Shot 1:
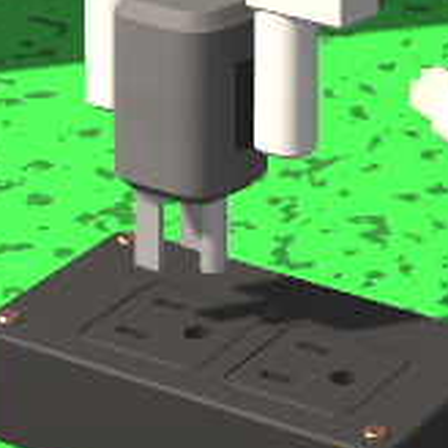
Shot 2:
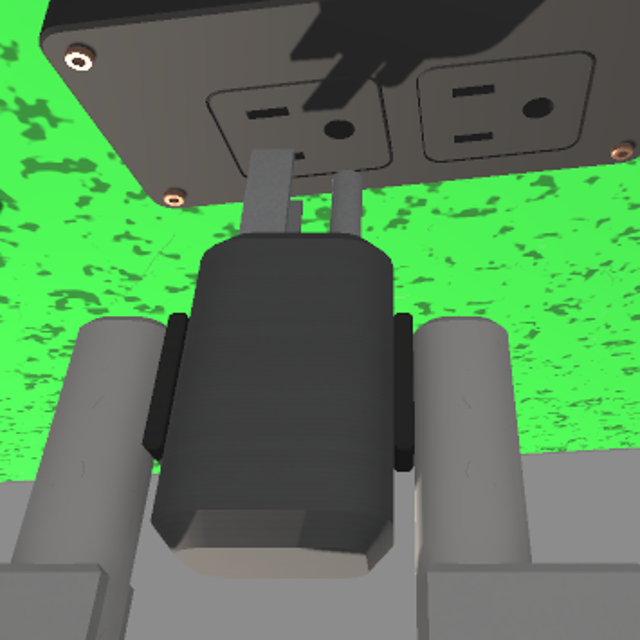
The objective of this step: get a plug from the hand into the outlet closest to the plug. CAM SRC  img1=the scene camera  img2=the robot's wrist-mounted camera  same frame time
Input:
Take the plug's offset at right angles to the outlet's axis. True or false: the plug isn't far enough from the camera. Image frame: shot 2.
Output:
True

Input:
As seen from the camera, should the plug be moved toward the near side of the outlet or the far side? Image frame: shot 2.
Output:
far

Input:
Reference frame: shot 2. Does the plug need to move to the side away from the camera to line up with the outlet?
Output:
Yes

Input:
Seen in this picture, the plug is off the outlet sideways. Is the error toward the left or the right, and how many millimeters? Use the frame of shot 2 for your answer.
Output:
Toward the right, 1.0 mm

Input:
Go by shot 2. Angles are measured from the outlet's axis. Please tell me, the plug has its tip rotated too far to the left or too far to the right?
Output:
Too far to the right.

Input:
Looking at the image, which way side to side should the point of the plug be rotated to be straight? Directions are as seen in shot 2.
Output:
Left

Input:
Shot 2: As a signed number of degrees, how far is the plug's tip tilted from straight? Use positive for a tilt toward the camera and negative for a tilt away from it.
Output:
-4°

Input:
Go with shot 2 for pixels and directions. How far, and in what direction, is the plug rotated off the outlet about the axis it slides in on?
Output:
6 degrees clockwise

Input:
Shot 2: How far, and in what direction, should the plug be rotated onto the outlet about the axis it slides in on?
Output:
6 degrees counterclockwise

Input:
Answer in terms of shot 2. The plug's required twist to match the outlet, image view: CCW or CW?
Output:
CCW
